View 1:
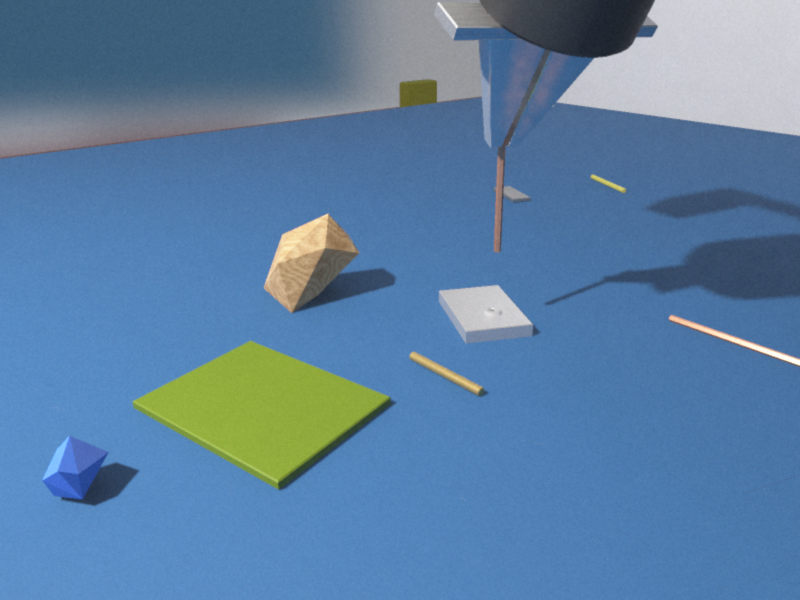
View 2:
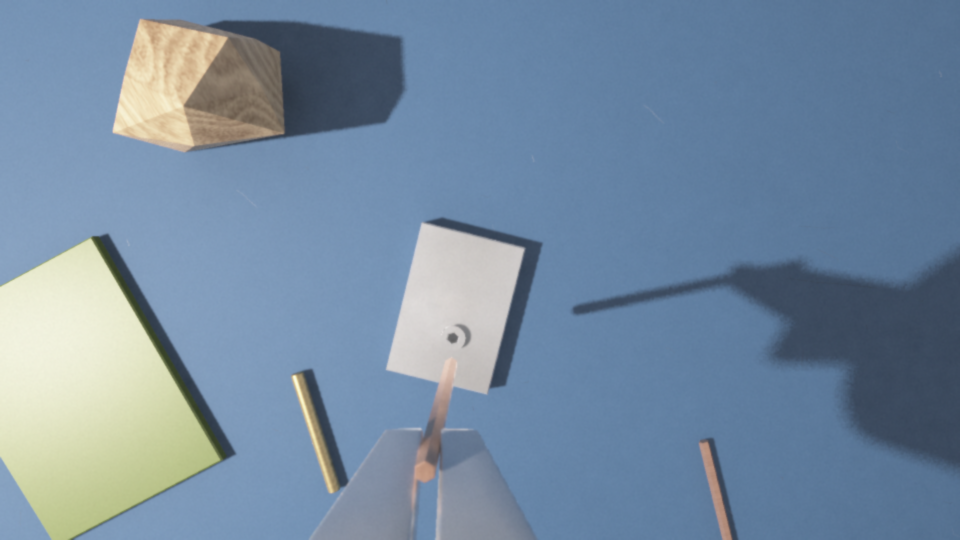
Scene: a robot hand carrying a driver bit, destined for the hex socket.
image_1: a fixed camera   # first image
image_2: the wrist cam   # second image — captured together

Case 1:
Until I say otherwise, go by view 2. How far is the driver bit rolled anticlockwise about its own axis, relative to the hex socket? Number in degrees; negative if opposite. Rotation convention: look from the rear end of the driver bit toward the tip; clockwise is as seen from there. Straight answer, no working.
13
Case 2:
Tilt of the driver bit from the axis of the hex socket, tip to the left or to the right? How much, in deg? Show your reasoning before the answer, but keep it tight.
Tip at (451, 363)
50 mm back along its center line: (436, 424)
If it were straight, that would be at (441, 423)
The difference has a component of 5.3 px to the left
At about 4.86 px/mm, that's 5.3 / 4.86 = 1.1 mm
Its rear end leans asin(1.1 / 50) = 1° that way, so its tip points to the right
=> Right, 1 degree
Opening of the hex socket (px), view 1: (492, 309)
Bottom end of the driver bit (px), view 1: (497, 251)
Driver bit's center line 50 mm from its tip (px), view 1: (501, 159)
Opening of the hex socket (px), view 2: (452, 338)
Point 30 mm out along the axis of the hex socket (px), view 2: (449, 358)
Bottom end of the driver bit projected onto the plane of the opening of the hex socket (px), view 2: (455, 339)
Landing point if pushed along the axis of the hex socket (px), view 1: (493, 309)
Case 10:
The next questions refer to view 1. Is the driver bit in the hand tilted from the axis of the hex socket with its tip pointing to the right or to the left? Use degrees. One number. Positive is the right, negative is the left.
1
